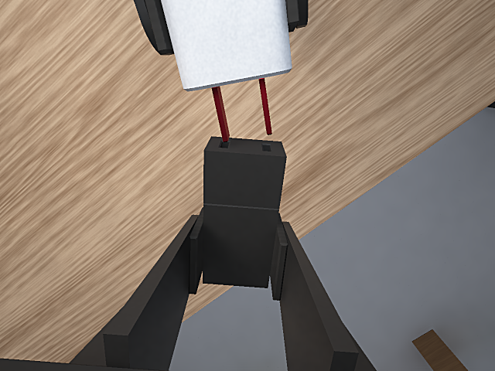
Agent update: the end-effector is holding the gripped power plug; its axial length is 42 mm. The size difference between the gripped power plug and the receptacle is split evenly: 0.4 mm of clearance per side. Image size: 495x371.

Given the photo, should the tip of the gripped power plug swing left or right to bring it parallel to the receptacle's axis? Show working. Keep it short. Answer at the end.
Tip at (247, 136)
30 mm back along its center line: (227, 20)
If it were straight, that would be at (256, 18)
The difference has a component of 29.1 px left
At about 3.99 px/mm, that's 29.1 / 3.99 = 7.3 mm
Its tail end leans asin(7.3 / 30) = 14° that way, so its tip points right
So: left
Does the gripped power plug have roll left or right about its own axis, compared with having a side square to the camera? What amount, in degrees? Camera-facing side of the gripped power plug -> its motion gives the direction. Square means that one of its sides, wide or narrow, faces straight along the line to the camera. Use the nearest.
3 degrees left
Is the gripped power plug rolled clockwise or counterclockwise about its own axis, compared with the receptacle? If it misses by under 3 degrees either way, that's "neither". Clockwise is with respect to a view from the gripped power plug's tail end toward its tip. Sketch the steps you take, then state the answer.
Across its tip, its midline runs from (224, 140) to (271, 132)
Matched to the receptacle, that would run from (224, 140) to (271, 132)
So it's rolled about 0°
So: neither
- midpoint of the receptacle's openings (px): (245, 145)
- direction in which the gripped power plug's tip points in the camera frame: [0.18, 0.90, 0.40]
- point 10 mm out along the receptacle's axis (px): (248, 111)
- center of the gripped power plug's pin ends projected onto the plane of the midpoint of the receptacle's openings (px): (247, 145)
